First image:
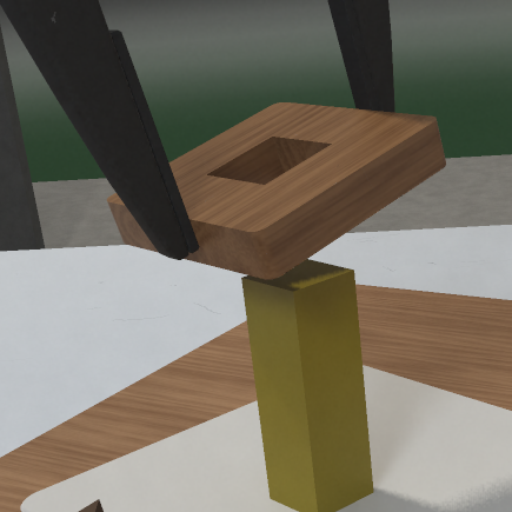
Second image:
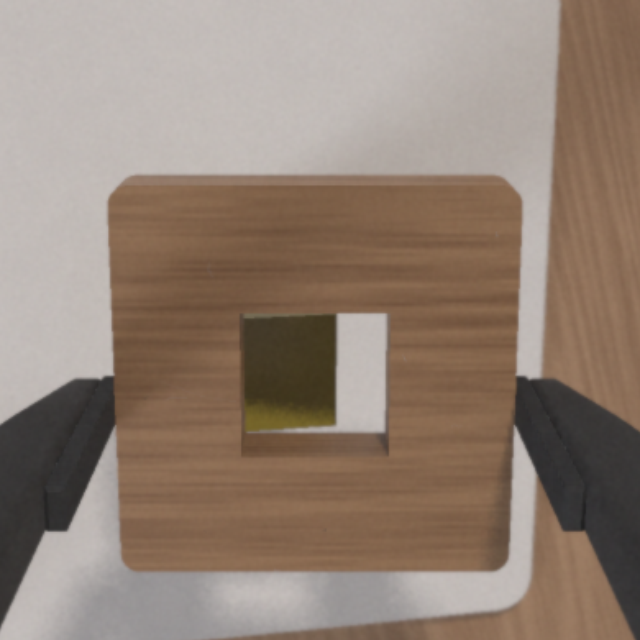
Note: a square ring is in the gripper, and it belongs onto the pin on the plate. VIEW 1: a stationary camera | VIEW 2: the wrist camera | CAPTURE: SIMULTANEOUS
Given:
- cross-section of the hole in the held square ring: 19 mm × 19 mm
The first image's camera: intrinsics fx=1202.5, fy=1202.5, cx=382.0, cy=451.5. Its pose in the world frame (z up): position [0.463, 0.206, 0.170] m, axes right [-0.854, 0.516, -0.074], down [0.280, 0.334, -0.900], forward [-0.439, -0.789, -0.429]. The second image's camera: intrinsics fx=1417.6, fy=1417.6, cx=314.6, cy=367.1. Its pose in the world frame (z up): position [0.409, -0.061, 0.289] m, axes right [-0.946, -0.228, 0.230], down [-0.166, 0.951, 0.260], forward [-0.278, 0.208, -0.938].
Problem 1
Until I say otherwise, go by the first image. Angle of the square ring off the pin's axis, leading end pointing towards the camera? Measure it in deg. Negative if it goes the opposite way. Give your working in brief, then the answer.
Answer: If it were straight, the square ring would be seen about 77° from end-on
It's seen about 69° from end-on
Its rear end leans 77 - 69 = 8° nearer to the camera, so its leading end points further from the camera
Answer: -8
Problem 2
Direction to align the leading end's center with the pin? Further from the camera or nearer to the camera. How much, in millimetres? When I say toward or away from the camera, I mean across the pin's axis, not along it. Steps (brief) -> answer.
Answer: The first image: leading end at (282,204), pin at (297,273)
The second image: leading end at (315,365), pin at (279,373)
Let g be the gap along the axis, d the offset away from the first image's camera, and s the offset to the right in the first image
s ≈ -1.5 mm
In the first image it looks 14.7 mm out along the axis: 0.96 g + 0.29 d = 14.7
In the second image it looks 4.4 mm across the axis (right is positive): 0.97 d + 0.26 s = 4.4
Solving: g = 13.8 mm, d = 4.9 mm
Answer: nearer, 4.9 mm
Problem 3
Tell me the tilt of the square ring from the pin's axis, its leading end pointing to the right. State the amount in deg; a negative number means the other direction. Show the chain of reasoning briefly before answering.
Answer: Leading end at (282,204)
10 mm back along its center line: (268,159)
If it were straight, that would be at (277,156)
The difference has a component of 8.8 px to the left
At about 4.87 px/mm, that's 8.8 / 4.87 = 1.8 mm
Its rear end leans asin(1.8 / 10) = 10° that way, so its leading end points to the right
Answer: 10
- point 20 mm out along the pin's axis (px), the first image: (287,179)
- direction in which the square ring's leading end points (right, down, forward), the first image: [0.24, 0.80, 0.56]
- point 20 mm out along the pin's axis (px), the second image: (311,414)
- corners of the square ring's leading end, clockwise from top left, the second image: (117,174), (512,174), (499,543), (130,543)
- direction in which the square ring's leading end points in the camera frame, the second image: [0.00, -0.26, 0.96]
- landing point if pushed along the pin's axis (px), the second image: (292,340)
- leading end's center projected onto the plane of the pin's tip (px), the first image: (289,267)
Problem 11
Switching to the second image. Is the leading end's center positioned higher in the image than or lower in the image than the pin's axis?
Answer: higher
